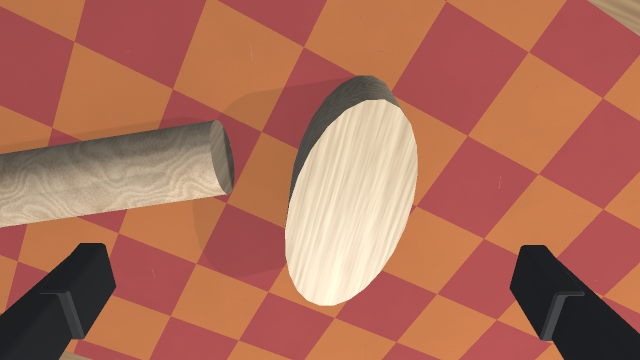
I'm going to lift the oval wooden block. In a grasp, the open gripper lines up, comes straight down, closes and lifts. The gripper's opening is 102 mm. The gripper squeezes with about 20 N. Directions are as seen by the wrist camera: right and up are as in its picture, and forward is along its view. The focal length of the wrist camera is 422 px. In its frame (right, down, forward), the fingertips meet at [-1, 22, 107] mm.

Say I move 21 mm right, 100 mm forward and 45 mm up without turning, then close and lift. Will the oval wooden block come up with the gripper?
Yes
